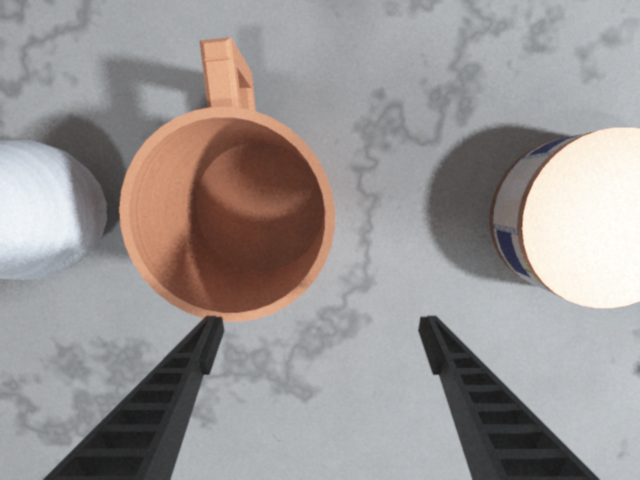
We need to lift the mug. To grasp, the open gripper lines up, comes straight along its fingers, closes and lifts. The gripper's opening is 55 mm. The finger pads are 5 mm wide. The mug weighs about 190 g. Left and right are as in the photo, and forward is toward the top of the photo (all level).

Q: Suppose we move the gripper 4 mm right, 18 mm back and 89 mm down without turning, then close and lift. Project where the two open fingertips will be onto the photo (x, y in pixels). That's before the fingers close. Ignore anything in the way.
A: [277, 293] and [381, 293]

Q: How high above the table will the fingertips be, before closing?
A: 20 mm

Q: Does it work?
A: No
